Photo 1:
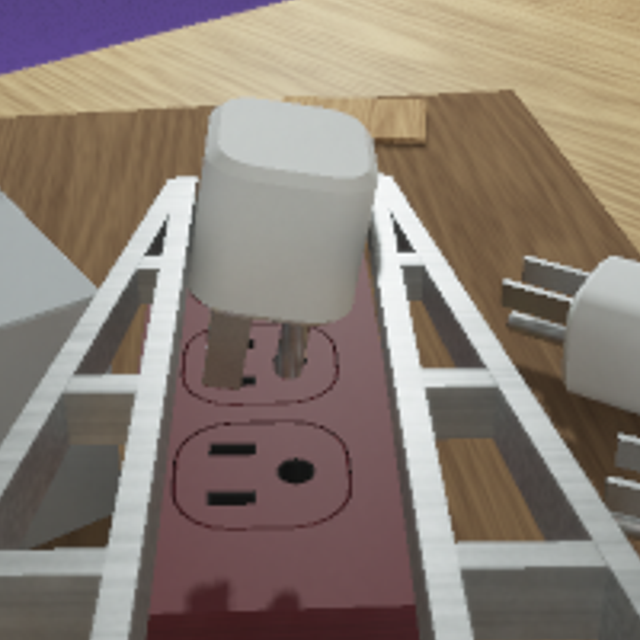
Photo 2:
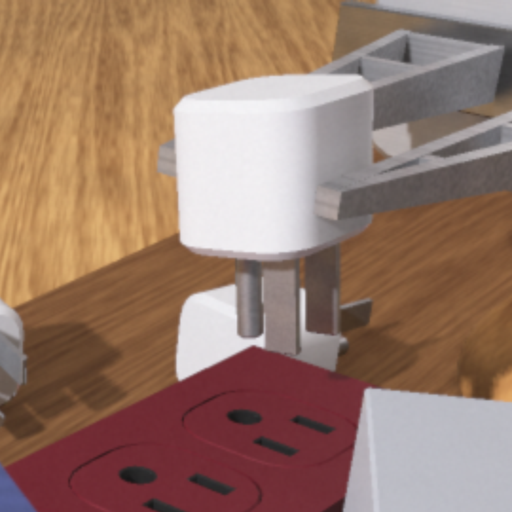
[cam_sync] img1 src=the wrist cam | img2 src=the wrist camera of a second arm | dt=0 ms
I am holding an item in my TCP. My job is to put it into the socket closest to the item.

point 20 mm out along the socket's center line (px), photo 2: (285, 326)

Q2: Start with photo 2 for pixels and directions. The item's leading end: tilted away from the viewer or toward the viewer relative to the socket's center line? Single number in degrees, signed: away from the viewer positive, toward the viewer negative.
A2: -5

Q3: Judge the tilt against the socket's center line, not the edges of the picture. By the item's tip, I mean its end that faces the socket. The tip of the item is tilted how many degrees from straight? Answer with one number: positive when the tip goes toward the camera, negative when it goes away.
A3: +5°
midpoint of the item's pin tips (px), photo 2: (278, 339)
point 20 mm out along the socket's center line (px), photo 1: (259, 375)

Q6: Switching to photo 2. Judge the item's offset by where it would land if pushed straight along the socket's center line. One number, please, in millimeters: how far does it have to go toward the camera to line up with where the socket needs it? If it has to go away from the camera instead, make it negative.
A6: -3.7 mm

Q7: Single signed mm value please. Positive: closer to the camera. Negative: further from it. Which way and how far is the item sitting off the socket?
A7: 3.7
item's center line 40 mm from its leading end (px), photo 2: (273, 106)
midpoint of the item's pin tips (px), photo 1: (252, 368)
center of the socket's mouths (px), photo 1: (261, 472)
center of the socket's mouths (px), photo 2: (270, 426)
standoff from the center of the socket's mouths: 18.8 mm
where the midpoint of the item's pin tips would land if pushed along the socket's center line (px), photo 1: (255, 458)
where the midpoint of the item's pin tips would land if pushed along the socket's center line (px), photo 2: (265, 434)

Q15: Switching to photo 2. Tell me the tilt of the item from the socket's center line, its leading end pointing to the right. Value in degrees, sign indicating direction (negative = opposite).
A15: 9

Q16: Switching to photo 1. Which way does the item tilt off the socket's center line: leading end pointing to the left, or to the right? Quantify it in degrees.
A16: left, 10°
